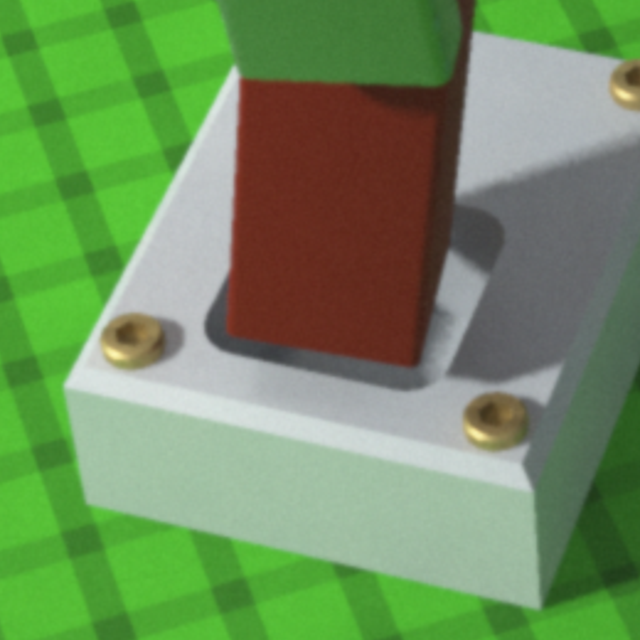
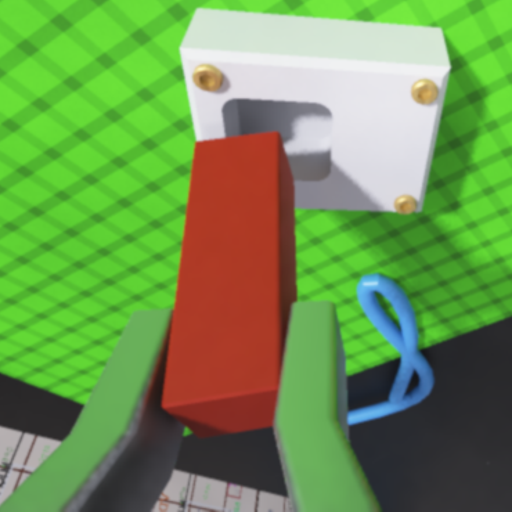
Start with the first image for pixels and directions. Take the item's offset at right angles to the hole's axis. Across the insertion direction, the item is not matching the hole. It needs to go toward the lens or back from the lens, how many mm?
Back from the lens, 6.8 mm.

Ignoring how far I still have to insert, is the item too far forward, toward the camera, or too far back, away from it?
It's too far forward.

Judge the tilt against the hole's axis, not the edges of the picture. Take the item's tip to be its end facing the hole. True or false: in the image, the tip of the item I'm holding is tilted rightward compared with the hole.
False

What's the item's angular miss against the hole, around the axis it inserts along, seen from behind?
9 degrees counterclockwise

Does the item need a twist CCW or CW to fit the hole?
It needs a 9° twist CW.

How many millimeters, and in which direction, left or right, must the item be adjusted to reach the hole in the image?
1.7 mm, right

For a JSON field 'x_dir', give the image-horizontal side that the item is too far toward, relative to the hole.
left

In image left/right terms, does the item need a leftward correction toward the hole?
No

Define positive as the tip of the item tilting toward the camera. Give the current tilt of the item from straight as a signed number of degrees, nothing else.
2
